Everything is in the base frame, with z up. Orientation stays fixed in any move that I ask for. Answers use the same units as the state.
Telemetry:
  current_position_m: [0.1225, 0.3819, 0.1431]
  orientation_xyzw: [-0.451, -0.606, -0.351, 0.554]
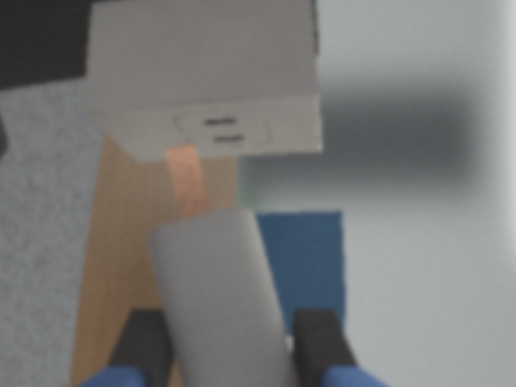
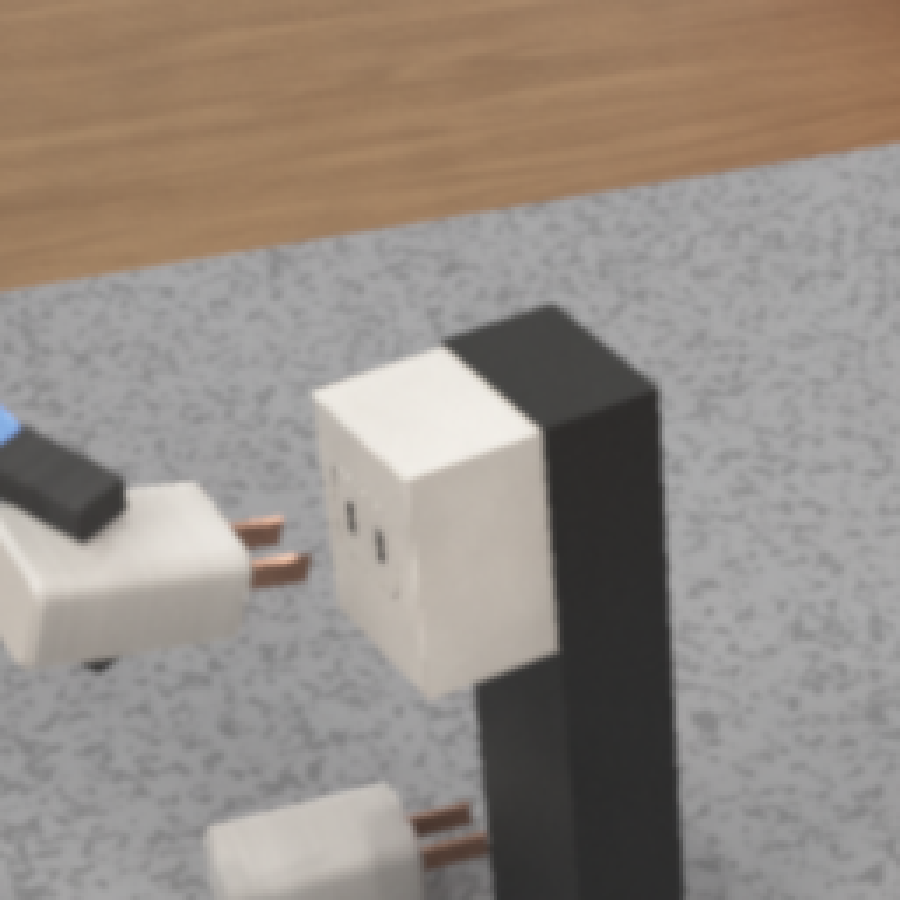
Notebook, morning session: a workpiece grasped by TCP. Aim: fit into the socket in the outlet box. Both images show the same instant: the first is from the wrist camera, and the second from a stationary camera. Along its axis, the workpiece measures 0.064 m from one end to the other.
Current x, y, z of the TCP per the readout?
[0.1225, 0.3819, 0.1431]

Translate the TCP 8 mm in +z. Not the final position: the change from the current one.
[0.0000, 0.0000, 0.0080]

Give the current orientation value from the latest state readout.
[-0.451, -0.606, -0.351, 0.554]
